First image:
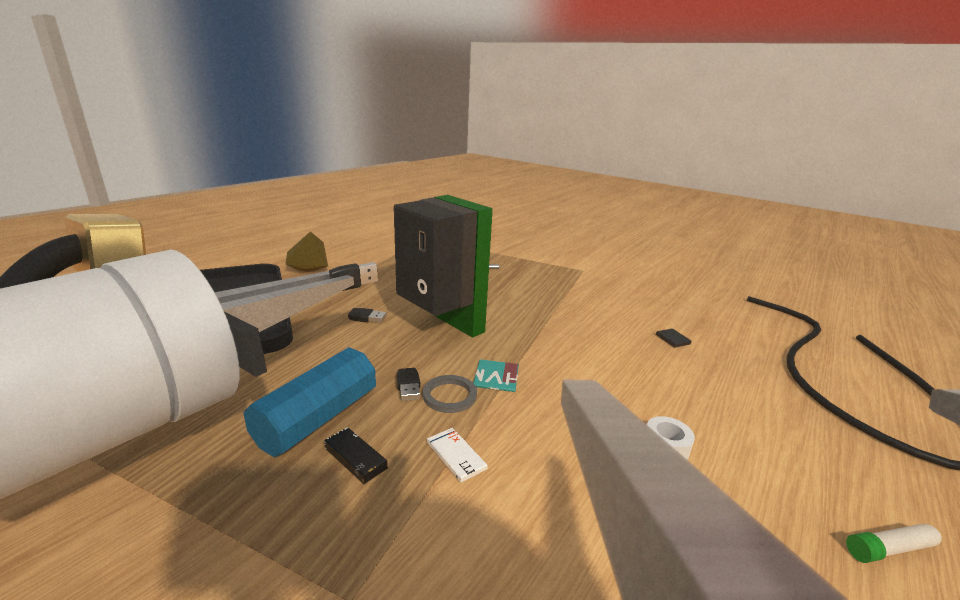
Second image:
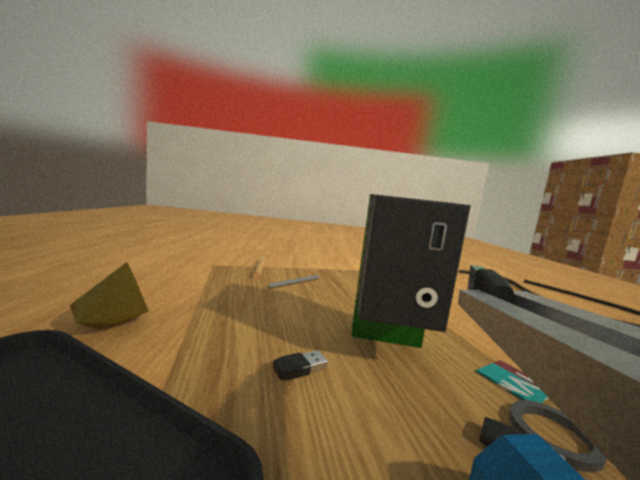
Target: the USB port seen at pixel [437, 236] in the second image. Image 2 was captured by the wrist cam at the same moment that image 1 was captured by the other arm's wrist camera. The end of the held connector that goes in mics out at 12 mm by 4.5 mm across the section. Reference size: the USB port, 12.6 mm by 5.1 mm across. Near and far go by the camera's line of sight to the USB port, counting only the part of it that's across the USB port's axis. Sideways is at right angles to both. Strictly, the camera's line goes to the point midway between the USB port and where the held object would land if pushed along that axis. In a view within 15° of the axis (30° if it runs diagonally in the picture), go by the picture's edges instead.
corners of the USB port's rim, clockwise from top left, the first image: (419, 231), (424, 233), (424, 251), (419, 249)
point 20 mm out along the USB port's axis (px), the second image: (450, 242)
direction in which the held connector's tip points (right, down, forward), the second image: [0.27, -0.14, 0.95]
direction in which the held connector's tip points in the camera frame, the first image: [0.82, -0.22, 0.54]
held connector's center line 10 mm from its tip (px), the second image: (481, 287)
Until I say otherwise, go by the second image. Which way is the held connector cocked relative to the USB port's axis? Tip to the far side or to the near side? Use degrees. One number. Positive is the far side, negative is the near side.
+8
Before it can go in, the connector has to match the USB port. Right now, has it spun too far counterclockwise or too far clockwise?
counterclockwise
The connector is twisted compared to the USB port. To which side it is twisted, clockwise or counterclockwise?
Counterclockwise
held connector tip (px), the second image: (474, 280)
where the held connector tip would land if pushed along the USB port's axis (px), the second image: (442, 258)
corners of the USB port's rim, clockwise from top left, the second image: (435, 224), (444, 225), (440, 248), (430, 247)
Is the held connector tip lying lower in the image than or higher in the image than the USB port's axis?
lower
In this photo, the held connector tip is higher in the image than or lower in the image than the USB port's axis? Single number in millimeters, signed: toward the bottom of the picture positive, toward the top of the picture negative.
+8.7
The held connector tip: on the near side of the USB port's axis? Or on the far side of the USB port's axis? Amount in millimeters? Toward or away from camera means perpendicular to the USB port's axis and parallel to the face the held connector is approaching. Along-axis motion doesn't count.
8.5 mm to the far side
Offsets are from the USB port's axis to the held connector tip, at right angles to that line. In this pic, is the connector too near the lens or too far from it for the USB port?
Too far
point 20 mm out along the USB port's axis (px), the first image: (398, 246)
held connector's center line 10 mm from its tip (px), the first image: (361, 274)
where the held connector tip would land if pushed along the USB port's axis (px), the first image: (425, 258)
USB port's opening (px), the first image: (422, 241)
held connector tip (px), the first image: (376, 271)
